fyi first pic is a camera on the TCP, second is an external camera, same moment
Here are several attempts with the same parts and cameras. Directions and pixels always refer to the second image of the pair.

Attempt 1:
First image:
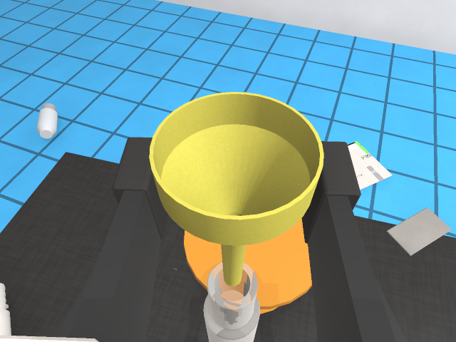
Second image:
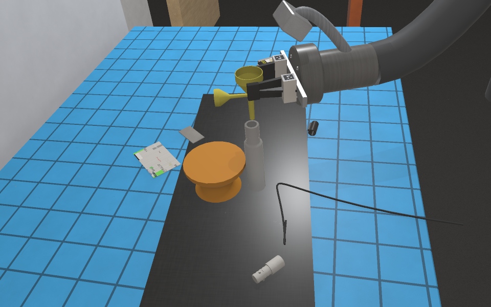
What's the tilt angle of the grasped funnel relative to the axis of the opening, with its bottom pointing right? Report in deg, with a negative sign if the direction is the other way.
0
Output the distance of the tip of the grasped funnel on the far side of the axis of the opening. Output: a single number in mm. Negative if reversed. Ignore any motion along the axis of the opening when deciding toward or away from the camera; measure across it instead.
0.2
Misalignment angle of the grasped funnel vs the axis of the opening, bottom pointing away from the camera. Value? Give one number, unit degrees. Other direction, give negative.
0
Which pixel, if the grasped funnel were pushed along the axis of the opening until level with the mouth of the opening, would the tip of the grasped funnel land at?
(252, 124)
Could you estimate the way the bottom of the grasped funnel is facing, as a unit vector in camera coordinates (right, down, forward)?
[0.08, 0.76, 0.65]
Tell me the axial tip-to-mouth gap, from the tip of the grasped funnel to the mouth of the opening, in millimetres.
9.8 mm

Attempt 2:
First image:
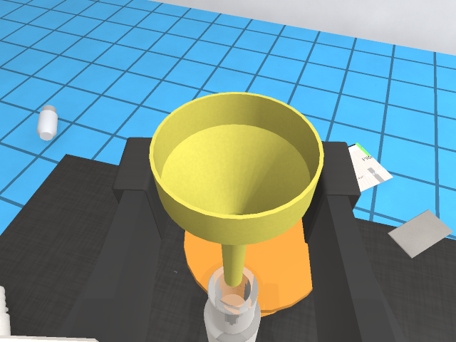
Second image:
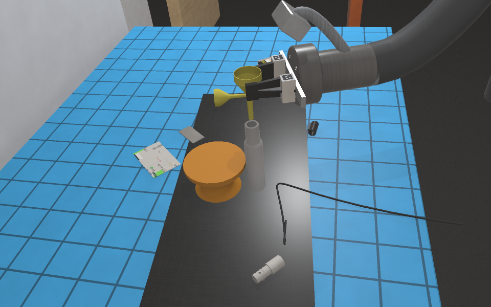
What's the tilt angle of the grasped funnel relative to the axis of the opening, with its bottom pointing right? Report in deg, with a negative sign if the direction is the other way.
0
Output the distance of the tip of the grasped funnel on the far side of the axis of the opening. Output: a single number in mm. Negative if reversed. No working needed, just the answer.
0.0
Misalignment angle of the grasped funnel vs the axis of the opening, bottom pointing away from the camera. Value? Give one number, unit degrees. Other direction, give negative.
0
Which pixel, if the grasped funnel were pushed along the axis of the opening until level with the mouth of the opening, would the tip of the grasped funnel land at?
(251, 124)
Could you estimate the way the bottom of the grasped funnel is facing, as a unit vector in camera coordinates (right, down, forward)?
[0.08, 0.76, 0.65]
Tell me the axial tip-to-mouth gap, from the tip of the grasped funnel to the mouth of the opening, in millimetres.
10.1 mm

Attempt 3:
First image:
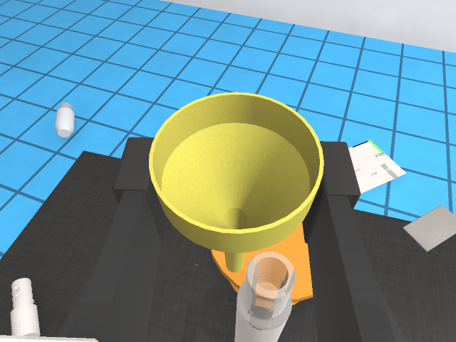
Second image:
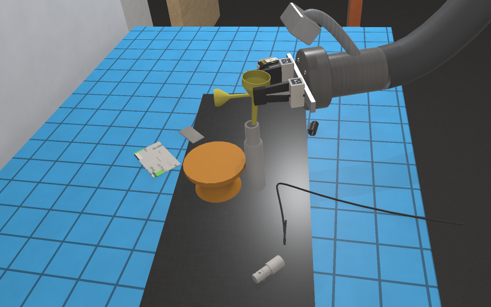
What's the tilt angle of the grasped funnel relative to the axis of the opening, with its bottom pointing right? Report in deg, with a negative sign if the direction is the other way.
-6
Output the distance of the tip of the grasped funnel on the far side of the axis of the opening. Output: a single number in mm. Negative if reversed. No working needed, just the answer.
-15.4
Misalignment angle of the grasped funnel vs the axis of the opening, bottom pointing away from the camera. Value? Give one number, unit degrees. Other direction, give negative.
0
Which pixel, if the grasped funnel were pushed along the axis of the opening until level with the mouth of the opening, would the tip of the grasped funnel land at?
(254, 130)
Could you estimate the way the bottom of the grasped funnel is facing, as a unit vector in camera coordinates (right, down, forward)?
[-0.02, 0.76, 0.64]
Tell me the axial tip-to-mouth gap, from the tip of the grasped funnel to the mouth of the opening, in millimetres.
11.7 mm

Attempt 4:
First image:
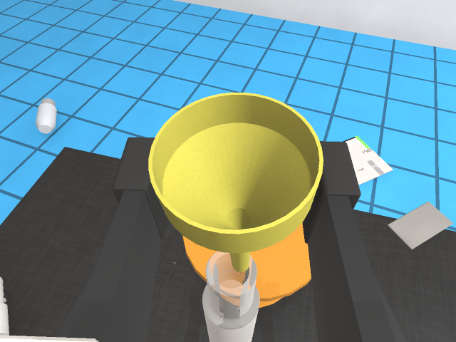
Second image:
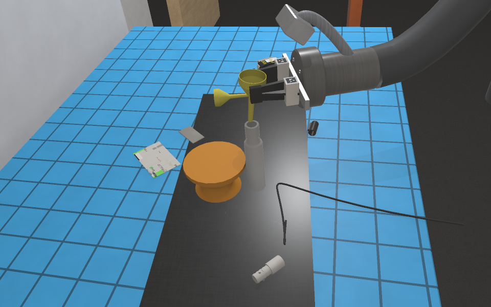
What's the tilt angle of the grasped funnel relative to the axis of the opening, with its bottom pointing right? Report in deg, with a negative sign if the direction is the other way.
-6
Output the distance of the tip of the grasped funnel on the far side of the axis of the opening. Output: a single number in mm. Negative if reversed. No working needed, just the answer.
3.5
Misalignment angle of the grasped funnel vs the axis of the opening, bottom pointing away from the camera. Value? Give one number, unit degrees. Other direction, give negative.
2
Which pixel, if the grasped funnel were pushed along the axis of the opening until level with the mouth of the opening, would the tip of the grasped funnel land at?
(250, 122)
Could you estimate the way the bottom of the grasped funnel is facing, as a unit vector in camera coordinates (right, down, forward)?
[-0.03, 0.74, 0.67]
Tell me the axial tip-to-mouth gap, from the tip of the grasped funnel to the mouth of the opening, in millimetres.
4.1 mm

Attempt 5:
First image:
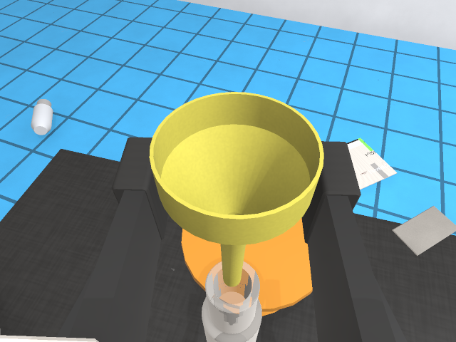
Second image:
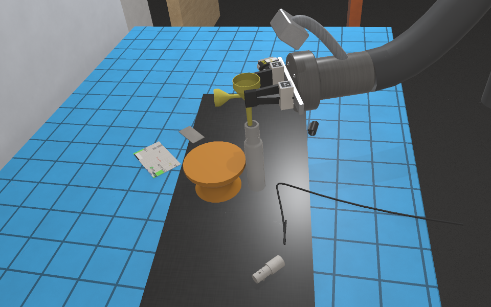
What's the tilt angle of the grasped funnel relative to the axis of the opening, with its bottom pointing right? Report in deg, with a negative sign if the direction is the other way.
0
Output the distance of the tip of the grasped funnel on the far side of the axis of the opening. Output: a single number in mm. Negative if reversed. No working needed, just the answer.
-0.6
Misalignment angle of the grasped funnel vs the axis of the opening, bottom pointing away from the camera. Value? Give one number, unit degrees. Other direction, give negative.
0
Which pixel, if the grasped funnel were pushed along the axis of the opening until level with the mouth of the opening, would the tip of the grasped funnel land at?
(250, 124)
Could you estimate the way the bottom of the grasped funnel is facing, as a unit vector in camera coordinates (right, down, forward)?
[0.08, 0.76, 0.65]
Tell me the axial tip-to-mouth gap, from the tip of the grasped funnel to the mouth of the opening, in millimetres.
0.2 mm

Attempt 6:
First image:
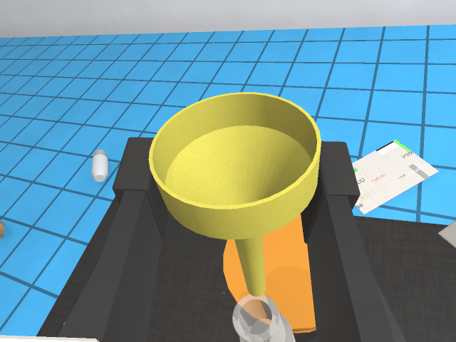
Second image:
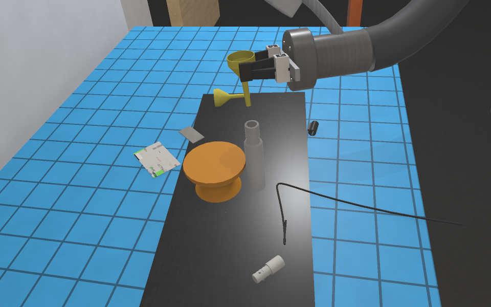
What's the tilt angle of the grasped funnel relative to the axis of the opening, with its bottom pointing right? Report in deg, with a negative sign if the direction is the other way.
4
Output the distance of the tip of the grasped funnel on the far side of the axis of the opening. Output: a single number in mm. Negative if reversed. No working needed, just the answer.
5.1
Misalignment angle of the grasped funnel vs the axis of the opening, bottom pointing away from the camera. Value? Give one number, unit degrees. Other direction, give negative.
-5
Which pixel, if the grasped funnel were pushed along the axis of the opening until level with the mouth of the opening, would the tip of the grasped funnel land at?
(250, 122)
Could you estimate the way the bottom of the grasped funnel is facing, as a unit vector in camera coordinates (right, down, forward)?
[0.15, 0.80, 0.58]
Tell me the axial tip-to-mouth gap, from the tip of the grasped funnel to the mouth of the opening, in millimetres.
29.3 mm
